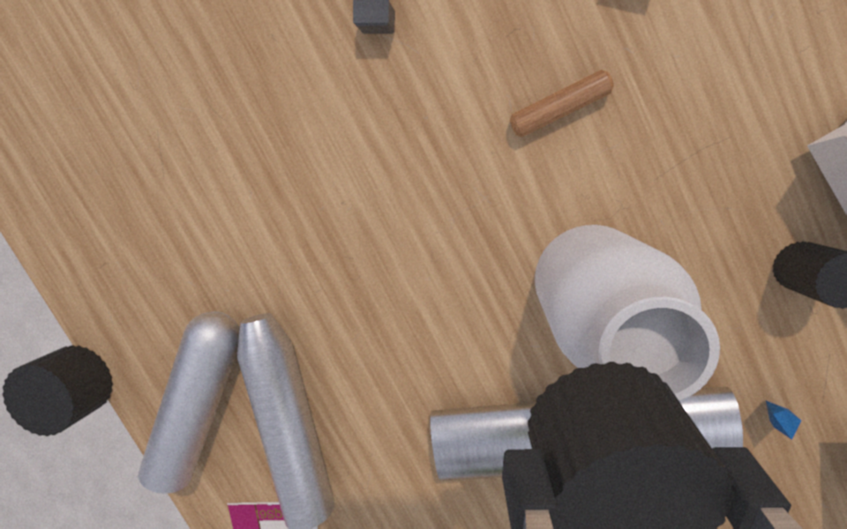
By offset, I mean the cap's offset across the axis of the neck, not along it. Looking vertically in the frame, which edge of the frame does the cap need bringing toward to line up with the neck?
The top edge

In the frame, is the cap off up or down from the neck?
down

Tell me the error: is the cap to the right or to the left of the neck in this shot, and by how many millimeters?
To the left, 18.3 millimeters

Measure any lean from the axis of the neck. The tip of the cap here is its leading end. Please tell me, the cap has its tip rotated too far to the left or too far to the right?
Too far to the left.

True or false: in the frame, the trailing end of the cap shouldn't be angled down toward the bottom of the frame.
True

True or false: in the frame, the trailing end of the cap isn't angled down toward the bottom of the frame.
False

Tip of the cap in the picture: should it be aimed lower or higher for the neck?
lower
